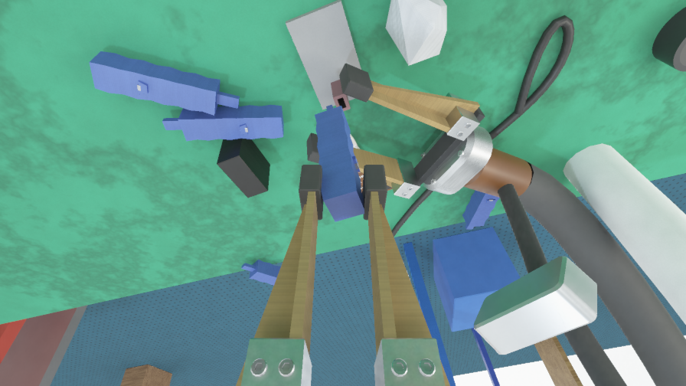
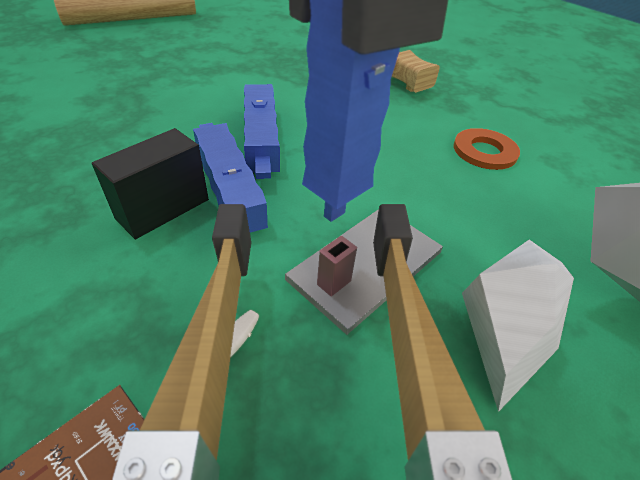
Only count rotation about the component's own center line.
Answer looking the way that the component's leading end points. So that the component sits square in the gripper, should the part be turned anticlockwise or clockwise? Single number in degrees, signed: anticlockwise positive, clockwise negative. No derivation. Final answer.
-17
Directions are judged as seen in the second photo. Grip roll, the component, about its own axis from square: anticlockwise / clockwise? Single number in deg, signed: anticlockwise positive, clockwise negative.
17
